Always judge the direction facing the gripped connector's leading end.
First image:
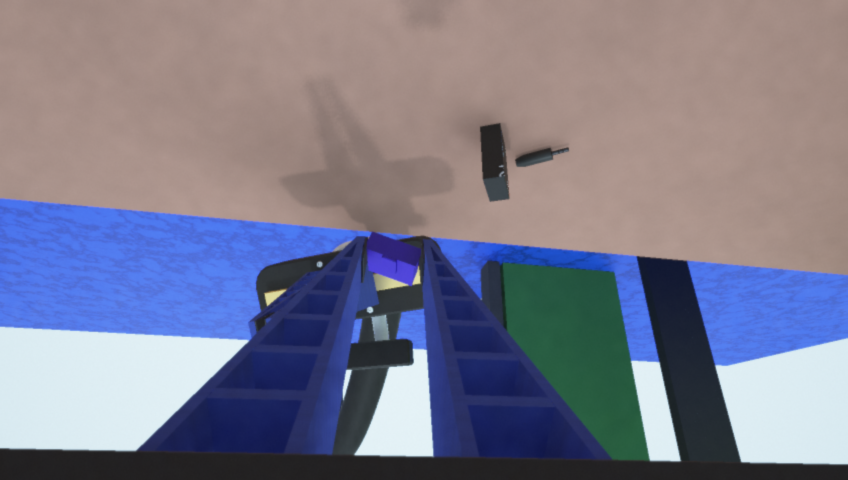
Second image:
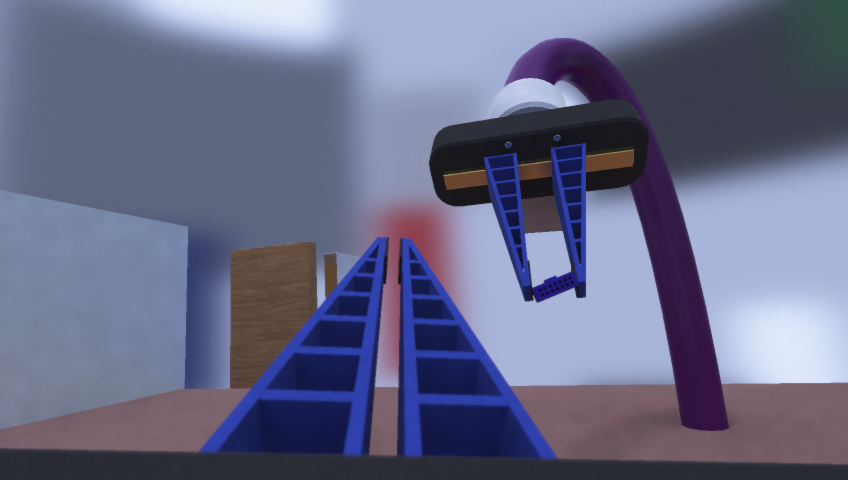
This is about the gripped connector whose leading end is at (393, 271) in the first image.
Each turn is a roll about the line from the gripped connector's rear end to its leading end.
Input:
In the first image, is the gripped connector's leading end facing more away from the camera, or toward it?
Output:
away

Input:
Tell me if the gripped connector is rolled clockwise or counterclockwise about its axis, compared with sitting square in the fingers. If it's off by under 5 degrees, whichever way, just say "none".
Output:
counterclockwise

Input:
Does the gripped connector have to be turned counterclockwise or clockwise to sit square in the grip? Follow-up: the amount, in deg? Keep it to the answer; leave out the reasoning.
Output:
19 degrees clockwise
